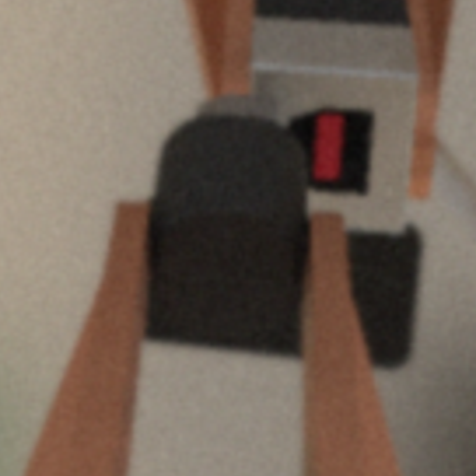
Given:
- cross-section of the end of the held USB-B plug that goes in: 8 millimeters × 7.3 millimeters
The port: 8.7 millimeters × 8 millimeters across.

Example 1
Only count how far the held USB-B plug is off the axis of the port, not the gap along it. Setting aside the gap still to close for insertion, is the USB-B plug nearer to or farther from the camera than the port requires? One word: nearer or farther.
nearer

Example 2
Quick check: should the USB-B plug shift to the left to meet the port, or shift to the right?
It should shift to the right.

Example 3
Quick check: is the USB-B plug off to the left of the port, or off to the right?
It's off to the left.

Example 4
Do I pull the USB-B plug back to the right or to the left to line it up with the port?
right
